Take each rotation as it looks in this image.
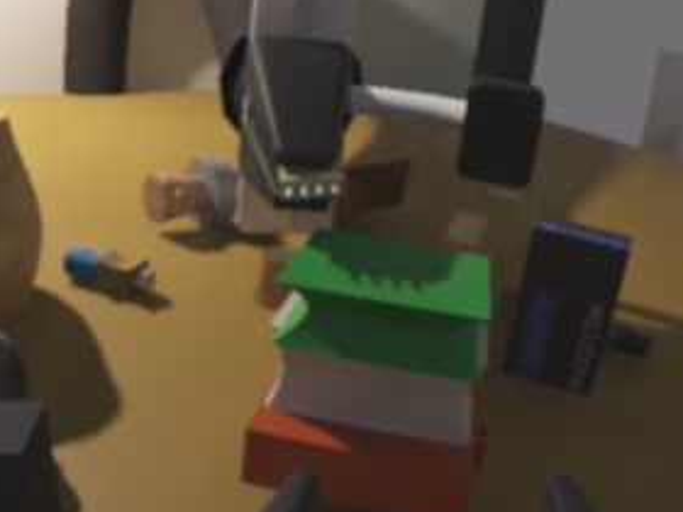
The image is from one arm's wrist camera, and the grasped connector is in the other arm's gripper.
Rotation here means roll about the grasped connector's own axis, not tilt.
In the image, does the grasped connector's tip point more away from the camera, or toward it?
toward

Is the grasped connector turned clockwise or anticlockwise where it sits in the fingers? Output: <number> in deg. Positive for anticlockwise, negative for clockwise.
8
